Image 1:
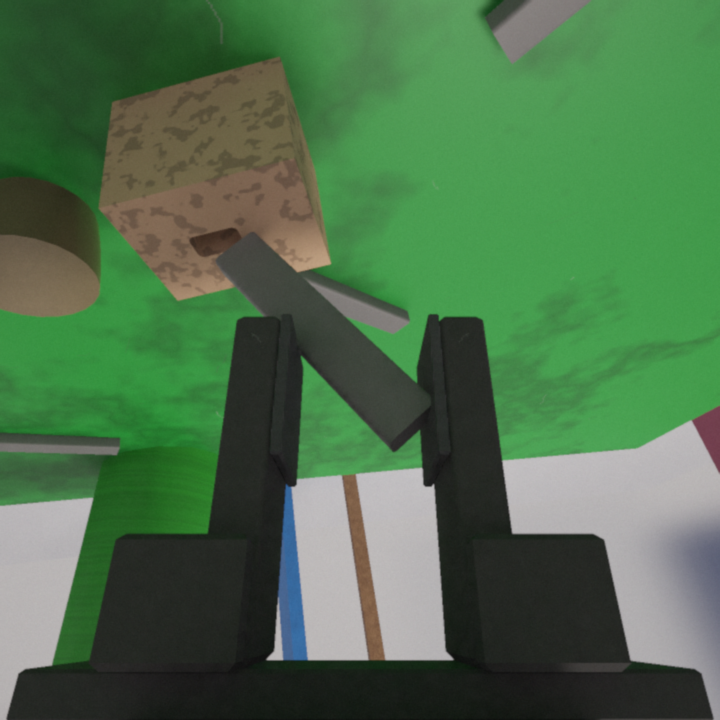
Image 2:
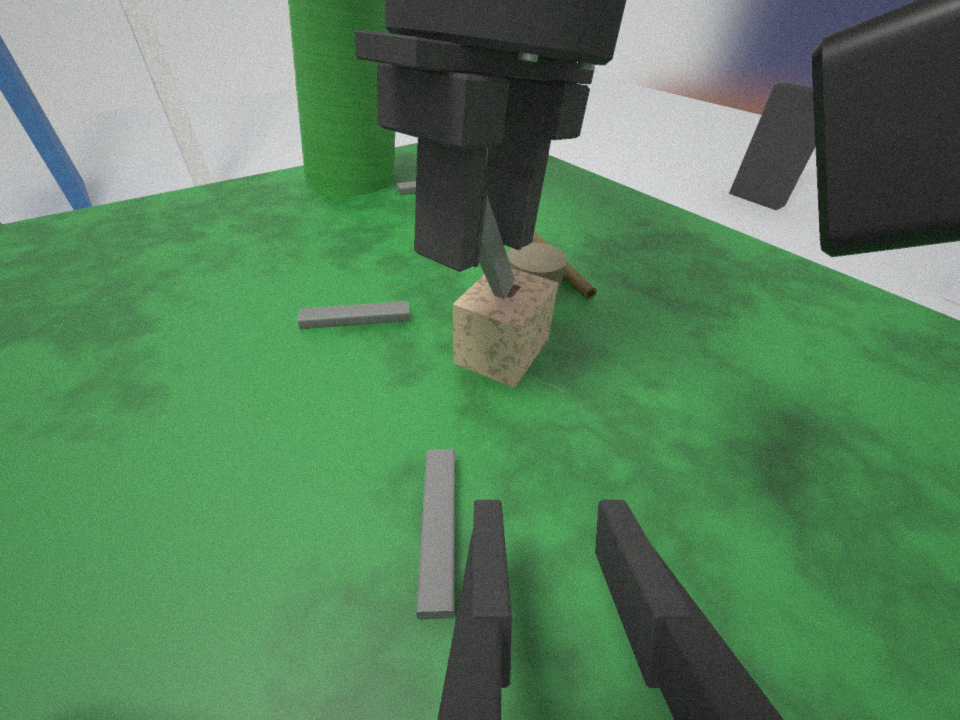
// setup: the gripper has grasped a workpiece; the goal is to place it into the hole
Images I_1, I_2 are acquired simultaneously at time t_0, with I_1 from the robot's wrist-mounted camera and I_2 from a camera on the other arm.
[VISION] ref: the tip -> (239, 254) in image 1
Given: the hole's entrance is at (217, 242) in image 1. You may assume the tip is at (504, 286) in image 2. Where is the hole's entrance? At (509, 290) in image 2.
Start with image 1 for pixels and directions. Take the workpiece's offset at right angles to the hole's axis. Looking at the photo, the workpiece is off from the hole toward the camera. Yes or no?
Yes

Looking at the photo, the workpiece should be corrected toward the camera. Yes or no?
No

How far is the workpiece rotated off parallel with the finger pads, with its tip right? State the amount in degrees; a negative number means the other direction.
-40.2

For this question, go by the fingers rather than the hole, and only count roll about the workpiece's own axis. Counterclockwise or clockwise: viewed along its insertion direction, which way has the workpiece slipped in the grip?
It has slipped counterclockwise in the grip.

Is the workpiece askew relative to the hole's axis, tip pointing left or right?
left

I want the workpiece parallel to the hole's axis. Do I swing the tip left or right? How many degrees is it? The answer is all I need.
right, 29.5°

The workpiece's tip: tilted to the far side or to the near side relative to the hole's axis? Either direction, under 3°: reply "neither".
far side

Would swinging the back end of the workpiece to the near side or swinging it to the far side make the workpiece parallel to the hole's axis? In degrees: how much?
far side, 11.5°

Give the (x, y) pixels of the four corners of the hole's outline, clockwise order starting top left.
(186, 238), (235, 226), (246, 246), (200, 258)

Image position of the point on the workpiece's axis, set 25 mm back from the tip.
(303, 316)

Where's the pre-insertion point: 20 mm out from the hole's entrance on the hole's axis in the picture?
(219, 311)

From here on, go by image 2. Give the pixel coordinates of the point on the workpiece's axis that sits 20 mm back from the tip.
(495, 263)

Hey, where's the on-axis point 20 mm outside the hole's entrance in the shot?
(513, 252)

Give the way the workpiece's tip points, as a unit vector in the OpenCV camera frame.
[0.24, 0.33, 0.91]

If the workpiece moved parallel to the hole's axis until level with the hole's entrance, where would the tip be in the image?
(503, 294)

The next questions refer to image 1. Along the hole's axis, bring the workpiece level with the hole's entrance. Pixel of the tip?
(238, 240)

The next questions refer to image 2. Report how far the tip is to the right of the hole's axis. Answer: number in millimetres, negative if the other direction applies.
-2.8
